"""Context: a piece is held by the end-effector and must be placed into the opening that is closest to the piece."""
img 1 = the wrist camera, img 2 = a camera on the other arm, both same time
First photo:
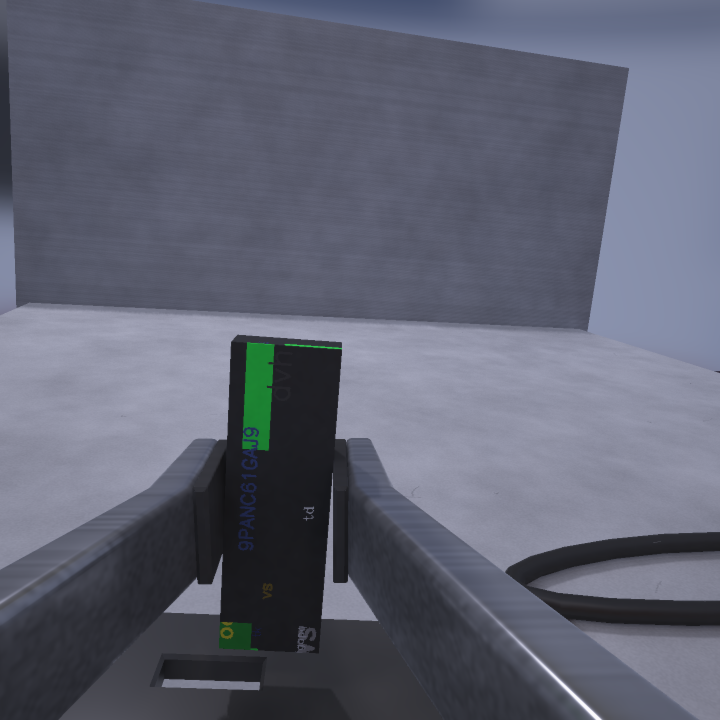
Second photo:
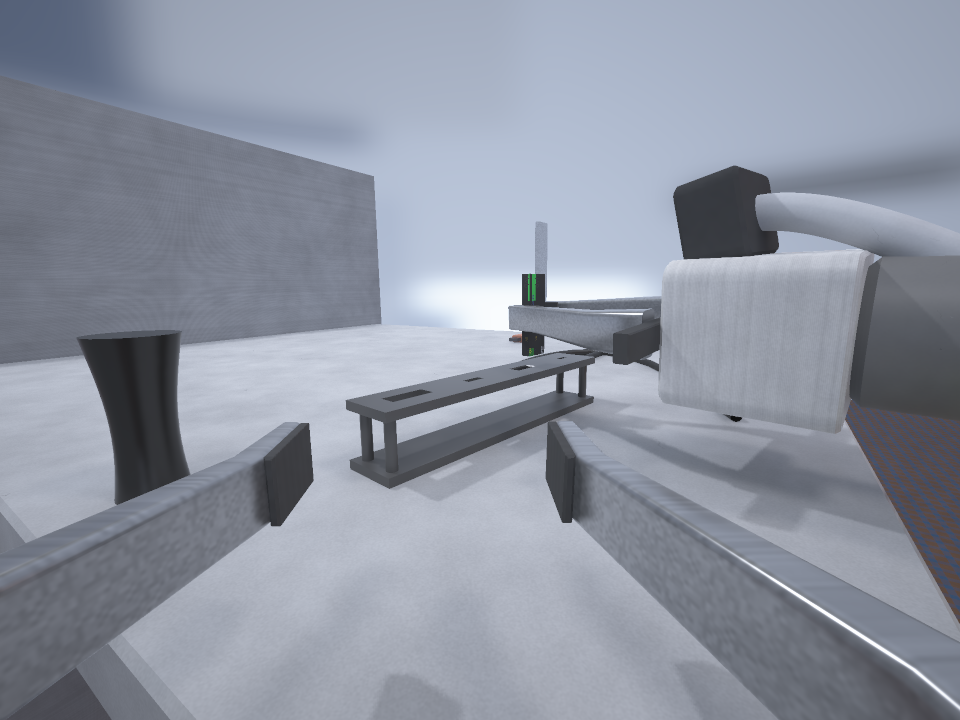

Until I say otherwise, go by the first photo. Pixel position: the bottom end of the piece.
(270, 639)
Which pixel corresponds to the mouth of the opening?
(210, 671)
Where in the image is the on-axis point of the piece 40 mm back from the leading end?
(285, 383)
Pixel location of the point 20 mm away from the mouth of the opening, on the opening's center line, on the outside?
(215, 552)
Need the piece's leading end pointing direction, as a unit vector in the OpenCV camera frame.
[-0.08, 0.98, 0.20]
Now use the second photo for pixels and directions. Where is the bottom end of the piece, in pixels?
(533, 354)
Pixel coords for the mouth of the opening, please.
(522, 367)
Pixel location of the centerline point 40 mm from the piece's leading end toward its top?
(533, 284)
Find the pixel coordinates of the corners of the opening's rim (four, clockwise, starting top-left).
(510, 368), (526, 365), (535, 366), (518, 370)
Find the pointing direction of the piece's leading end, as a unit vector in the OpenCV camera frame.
[0.01, 0.99, 0.17]
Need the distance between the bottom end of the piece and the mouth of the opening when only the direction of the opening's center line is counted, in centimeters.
0.64 cm
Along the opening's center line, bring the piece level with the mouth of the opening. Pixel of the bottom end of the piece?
(533, 365)
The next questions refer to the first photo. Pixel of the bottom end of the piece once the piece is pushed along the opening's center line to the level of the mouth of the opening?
(268, 676)
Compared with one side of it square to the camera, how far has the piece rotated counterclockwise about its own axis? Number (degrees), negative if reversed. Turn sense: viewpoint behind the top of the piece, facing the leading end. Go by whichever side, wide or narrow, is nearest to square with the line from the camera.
-4
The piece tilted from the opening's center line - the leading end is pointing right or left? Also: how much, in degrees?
0°
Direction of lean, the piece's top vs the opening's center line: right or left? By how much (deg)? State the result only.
0°
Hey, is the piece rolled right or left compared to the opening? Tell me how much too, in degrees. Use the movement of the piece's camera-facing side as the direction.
Left, 1°
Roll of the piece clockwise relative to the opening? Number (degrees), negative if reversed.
1
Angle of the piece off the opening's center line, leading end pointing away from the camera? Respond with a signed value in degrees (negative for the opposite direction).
0
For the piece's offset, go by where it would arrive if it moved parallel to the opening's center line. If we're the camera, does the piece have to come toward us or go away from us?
away from us
